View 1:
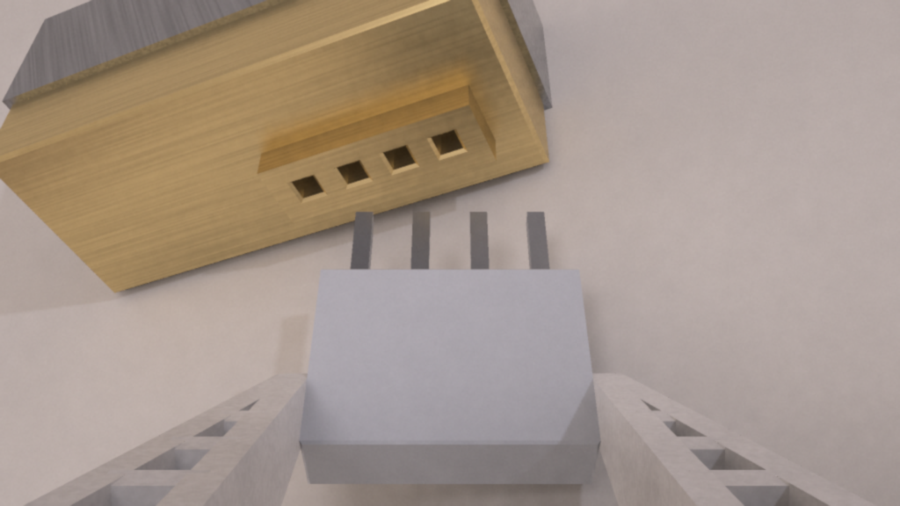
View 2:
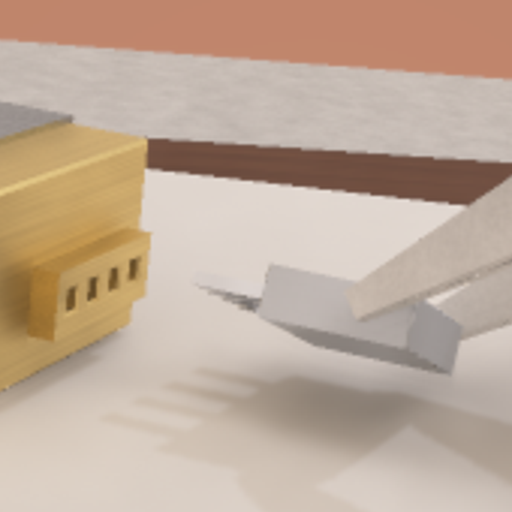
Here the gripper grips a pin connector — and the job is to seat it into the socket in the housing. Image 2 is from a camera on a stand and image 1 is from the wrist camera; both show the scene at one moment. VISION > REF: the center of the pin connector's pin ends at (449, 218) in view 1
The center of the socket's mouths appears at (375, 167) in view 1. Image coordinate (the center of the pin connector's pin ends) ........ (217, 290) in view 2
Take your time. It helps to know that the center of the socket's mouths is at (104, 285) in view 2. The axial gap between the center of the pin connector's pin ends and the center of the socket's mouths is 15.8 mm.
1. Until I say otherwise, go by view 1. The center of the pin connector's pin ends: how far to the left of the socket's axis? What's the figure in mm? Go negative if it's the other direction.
-11.2

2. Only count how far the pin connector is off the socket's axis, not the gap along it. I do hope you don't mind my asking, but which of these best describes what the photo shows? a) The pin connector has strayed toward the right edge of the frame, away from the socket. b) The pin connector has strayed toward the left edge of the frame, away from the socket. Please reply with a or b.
a

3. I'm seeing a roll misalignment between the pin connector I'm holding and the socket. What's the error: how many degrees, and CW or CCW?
22° CW

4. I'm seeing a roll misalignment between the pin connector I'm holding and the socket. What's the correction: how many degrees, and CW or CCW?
22° CCW

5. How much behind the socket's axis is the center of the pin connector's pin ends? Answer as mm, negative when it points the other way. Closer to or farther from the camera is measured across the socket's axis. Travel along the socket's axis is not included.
-5.0

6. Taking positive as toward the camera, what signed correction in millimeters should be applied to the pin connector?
-5.0 mm

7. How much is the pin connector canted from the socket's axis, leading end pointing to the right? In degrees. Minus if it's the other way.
0

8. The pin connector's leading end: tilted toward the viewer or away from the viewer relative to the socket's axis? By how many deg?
0°
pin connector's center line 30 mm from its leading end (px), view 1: (449, 392)
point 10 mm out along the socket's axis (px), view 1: (372, 212)
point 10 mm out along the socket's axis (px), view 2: (158, 296)
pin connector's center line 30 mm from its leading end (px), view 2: (380, 325)
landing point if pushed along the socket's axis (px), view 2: (135, 272)
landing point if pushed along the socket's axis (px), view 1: (449, 145)
